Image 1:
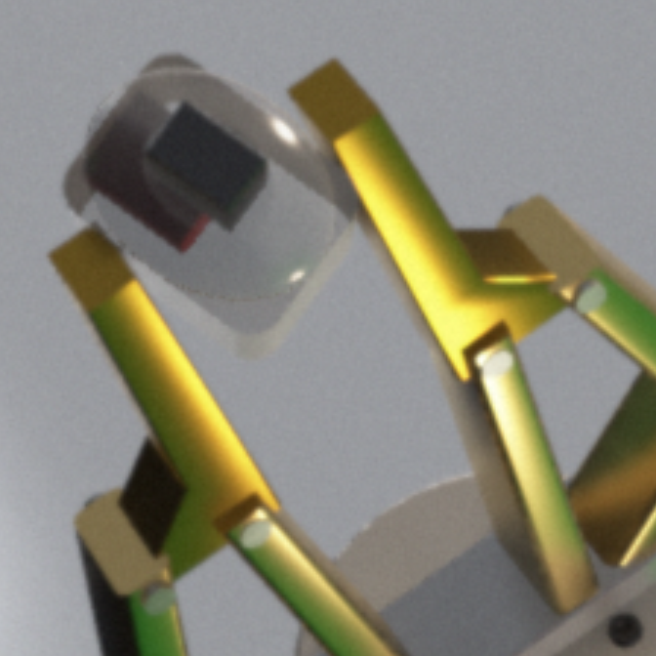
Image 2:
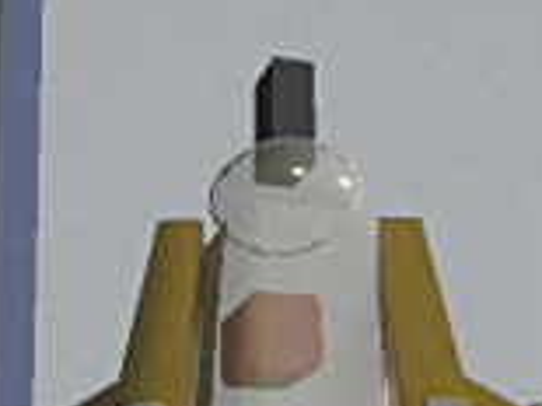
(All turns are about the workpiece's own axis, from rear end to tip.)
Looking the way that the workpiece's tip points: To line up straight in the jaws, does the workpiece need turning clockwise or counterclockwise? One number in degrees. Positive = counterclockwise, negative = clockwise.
+19
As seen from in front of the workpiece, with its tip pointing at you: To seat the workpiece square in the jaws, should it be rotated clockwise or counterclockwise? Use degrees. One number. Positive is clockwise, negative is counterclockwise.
+19
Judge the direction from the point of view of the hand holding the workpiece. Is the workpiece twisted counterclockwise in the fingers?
No
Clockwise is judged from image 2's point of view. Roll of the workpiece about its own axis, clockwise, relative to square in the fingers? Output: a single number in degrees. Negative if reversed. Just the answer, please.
+19
